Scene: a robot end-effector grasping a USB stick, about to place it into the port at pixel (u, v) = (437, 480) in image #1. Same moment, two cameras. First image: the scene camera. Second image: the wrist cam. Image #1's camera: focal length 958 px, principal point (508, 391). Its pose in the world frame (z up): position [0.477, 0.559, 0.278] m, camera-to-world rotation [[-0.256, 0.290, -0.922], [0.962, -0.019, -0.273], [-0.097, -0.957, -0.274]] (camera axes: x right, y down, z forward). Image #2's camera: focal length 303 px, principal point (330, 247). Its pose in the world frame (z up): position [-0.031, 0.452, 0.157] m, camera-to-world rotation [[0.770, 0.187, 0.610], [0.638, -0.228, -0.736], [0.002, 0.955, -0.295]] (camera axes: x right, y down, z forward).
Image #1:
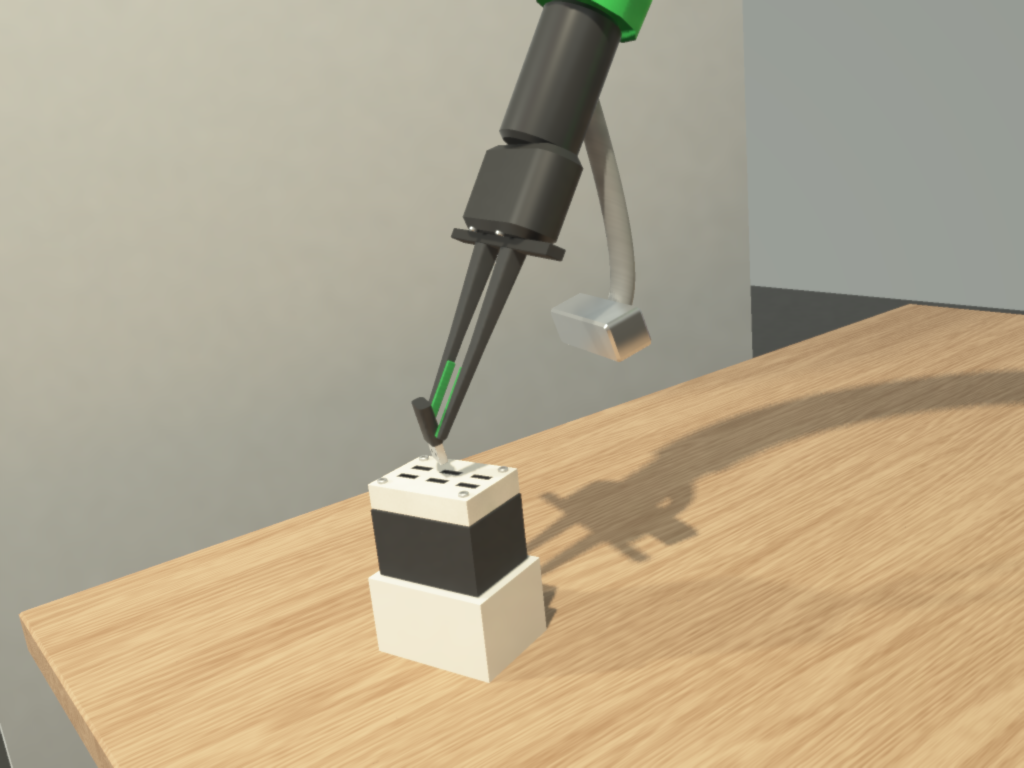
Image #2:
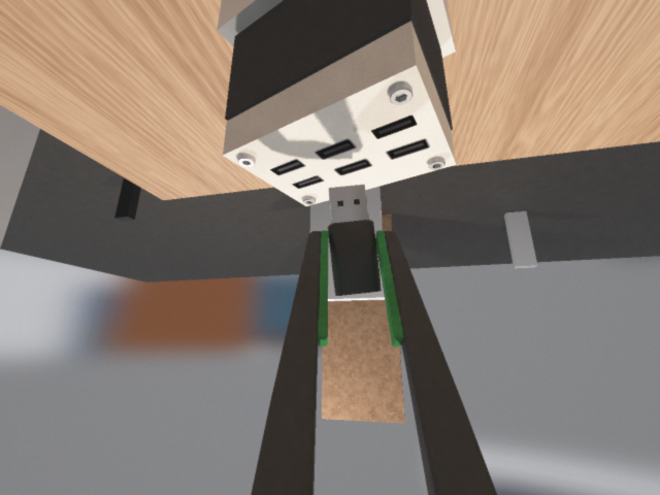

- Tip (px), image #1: (440, 459)
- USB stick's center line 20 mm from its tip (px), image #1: (429, 427)
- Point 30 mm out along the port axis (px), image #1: (430, 426)
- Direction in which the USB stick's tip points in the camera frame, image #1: [0.26, 0.86, 0.45]
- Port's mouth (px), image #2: (352, 167)
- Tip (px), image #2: (346, 187)
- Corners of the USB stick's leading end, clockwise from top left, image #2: (328, 187), (365, 183), (363, 187), (328, 190)
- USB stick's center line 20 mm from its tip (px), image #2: (352, 247)
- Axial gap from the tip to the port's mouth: 10 mm
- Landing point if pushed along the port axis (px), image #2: (345, 160)
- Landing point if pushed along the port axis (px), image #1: (442, 477)
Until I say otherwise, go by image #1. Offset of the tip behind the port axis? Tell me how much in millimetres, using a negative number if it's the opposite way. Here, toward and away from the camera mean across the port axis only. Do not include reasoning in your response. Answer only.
4
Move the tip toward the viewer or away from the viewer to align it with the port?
Toward
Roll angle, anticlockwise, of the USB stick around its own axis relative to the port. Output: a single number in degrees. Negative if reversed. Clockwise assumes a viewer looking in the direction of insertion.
-32
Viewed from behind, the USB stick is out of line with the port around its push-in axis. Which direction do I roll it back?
Counterclockwise
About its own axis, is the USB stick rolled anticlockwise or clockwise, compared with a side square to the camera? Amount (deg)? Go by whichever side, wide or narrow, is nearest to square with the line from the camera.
Anticlockwise, 13°
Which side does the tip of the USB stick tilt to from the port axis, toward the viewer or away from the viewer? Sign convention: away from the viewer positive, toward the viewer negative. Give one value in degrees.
10
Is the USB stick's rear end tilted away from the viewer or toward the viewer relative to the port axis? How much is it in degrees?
Toward, 10°
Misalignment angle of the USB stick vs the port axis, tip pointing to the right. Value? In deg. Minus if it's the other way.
11
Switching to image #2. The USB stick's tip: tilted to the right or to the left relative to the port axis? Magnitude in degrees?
Left, 5°
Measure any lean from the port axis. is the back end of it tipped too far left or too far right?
right
